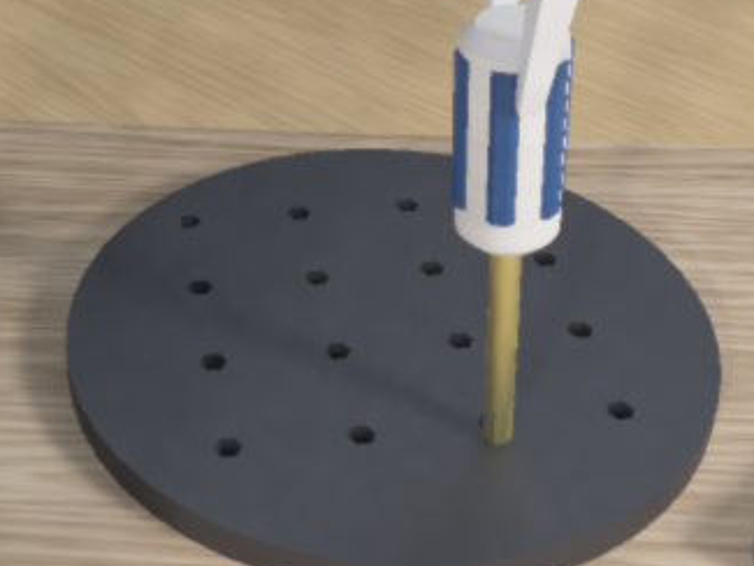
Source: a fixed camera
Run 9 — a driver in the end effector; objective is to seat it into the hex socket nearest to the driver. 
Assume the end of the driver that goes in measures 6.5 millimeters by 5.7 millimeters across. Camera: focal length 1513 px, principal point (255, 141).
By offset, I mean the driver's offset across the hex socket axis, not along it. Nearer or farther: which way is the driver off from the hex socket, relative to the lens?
Nearer

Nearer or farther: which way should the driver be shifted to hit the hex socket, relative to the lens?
Farther

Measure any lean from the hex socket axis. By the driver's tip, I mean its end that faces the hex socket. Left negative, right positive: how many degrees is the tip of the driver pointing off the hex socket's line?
3°

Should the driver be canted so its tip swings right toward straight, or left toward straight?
Left

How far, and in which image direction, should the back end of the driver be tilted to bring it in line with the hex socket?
3° to the right

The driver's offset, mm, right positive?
1.6 mm

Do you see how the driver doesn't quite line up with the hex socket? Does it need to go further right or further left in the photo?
It needs to go further left.
